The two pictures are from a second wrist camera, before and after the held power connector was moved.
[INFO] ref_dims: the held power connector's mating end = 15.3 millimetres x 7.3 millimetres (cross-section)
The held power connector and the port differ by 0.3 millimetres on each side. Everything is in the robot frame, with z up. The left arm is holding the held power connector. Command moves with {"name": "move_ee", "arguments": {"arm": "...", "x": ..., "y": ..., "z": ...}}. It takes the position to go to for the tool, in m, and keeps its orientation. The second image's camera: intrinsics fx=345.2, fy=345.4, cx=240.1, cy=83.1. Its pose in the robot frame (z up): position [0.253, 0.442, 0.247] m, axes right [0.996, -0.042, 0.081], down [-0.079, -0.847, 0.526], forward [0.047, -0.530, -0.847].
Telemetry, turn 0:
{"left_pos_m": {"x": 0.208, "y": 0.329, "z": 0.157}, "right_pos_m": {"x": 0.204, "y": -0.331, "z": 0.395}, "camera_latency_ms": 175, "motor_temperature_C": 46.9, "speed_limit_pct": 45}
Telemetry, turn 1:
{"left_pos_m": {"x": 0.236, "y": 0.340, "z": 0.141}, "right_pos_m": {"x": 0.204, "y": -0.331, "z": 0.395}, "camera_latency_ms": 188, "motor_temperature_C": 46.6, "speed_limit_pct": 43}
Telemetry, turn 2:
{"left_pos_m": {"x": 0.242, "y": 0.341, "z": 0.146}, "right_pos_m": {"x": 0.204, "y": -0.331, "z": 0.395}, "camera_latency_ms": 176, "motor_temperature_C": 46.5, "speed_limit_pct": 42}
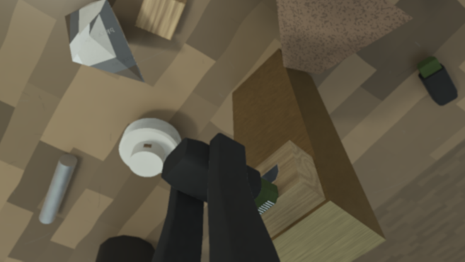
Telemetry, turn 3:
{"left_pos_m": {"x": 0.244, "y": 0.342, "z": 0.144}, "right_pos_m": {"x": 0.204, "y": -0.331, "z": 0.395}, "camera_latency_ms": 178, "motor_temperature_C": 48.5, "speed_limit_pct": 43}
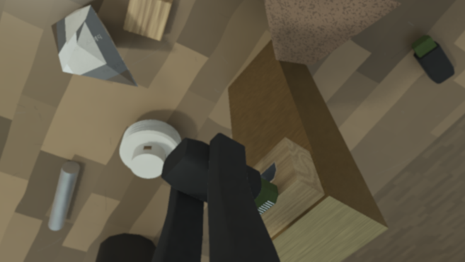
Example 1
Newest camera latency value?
178 ms
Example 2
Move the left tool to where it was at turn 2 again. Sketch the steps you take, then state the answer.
Now at {"x": 0.244, "y": 0.342, "z": 0.144}
Move by {"x": -0.002, "y": -0.001, "z": 0.002}
x: 0.244 - 0.002 = 0.242
y: 0.342 - 0.001 = 0.341
z: 0.144 + 0.002 = 0.146
Answer: {"name": "move_ee", "arguments": {"arm": "left", "x": 0.242, "y": 0.341, "z": 0.146}}
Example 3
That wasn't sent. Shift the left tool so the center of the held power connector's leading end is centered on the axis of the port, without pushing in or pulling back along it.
{"name": "move_ee", "arguments": {"arm": "left", "x": 0.245, "y": 0.343, "z": 0.131}}
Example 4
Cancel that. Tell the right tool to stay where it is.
{"name": "move_ee", "arguments": {"arm": "right", "x": 0.204, "y": -0.331, "z": 0.395}}
